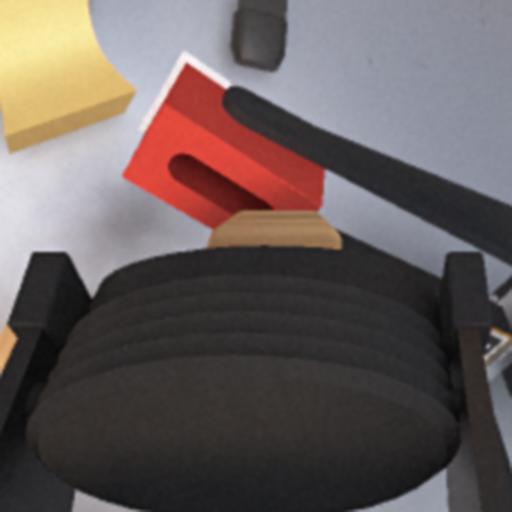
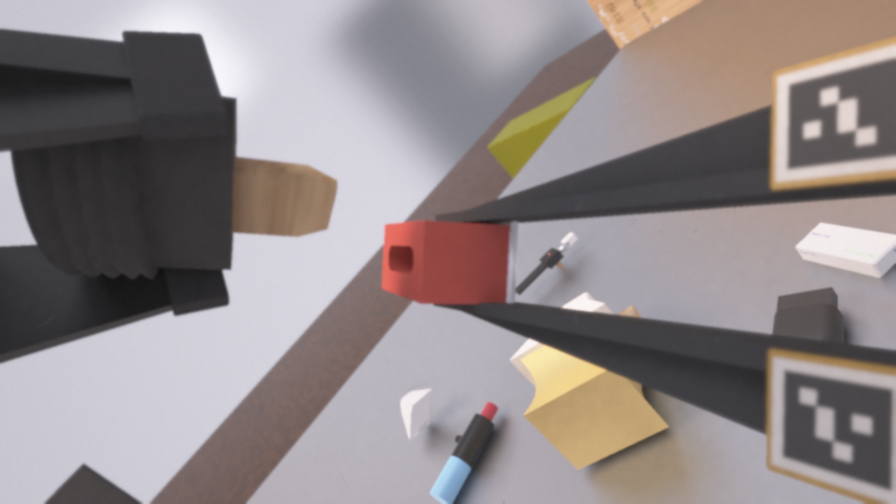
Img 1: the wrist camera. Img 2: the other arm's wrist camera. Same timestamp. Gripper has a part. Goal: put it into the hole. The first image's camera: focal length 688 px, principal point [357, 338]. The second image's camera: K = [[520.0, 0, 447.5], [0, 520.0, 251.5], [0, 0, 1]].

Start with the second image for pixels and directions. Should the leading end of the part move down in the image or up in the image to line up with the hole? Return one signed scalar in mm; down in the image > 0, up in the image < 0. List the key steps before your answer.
Tip at [331, 205], hole at [399, 259]
Gap along the axis ≈ 21.1 mm
Pushed straight in, it lands at [410, 210]
Its miss has a component of 48.5 px up in the image
Scale that way ≈ 3.57 px/mm
Offset = 48.5 / 3.57 = 13.6 mm
Answer: 13.6
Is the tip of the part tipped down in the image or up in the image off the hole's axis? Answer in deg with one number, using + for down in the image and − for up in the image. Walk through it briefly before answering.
Tip at [331, 205]
50 mm back along its center line: [105, 185]
If it were straight, that would be at [105, 190]
The difference has a component of 5.1 px up in the image
At about 4.48 px/mm, that's 5.1 / 4.48 = 1.1 mm
Its tail end leans asin(1.1 / 50) = 1° that way, so its tip points down in the image
Answer: 1
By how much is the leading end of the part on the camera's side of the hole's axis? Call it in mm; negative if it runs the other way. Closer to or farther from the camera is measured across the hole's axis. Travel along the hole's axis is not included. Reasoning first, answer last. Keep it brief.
The second image: tip at [331, 205], hole at [399, 259]
The first image: tip at [278, 220], hole at [223, 192]
Let g be the gap along the axis, d the offset away from the second image's camera, and s the offset downward in the second image
s ≈ -13.6 mm
In the second image it looks 18.0 mm out along the axis: 0.96 g + 0.27 d + 0.01 s = 18.0
In the first image it looks 11.6 mm across the axis (right is positive): -0.96 d - 0.29 s = 11.6
Solving: g = 21.1 mm, d = -8.0 mm
Answer: 8.0
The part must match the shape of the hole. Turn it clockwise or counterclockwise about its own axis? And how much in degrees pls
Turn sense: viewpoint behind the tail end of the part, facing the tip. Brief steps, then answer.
Across its tip, its midline runs from [331, 199] to [332, 211]
Matched to the hole, that would run from [332, 197] to [331, 213]
So it's rolled about 37° counterclockwise
Answer: 37 degrees clockwise
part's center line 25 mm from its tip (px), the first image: [267, 296]
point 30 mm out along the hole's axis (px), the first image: [200, 270]
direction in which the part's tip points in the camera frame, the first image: [-0.01, -0.65, 0.76]
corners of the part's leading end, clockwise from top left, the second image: [336, 176], [337, 189], [327, 232], [326, 220]
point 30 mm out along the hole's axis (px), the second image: [291, 255]
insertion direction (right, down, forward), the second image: [0.93, 0.04, 0.36]
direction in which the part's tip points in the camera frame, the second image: [0.93, 0.06, 0.36]
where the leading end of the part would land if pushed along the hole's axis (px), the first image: [286, 169]
